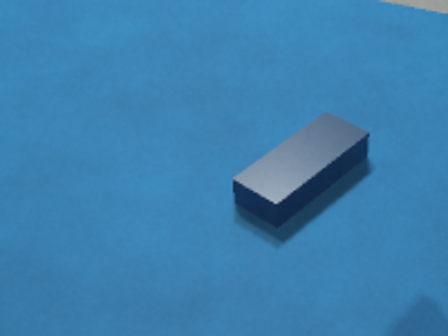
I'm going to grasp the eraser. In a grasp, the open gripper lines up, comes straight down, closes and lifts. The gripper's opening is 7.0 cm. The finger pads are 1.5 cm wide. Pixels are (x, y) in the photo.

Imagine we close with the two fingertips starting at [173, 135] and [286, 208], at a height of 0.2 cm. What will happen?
A finger hits the eraser on the way in.
